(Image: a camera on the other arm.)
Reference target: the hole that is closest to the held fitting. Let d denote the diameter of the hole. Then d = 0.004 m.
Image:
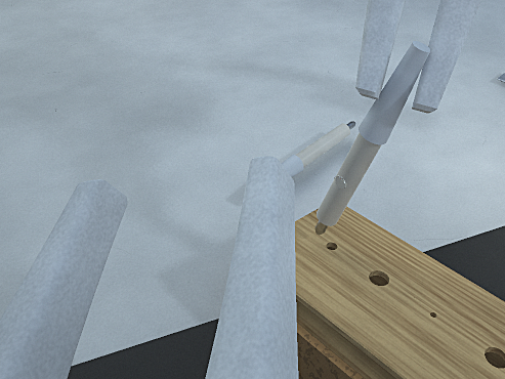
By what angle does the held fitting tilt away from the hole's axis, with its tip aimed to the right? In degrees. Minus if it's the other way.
-14
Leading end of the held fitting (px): x=318, y=232
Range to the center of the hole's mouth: 17.1 cm
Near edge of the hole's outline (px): x=331, y=249
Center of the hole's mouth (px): x=331, y=246
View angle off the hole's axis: 51 deg

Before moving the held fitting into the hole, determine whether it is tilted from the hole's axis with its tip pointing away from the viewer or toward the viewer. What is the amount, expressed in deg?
Away, 10 deg

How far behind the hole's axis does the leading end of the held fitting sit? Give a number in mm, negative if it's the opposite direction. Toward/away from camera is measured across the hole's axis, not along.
+0.2

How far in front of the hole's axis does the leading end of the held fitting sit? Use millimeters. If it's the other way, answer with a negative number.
-0.2
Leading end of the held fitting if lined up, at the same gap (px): x=333, y=235
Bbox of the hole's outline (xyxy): [326, 242, 337, 250]
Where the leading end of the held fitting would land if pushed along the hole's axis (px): x=316, y=243
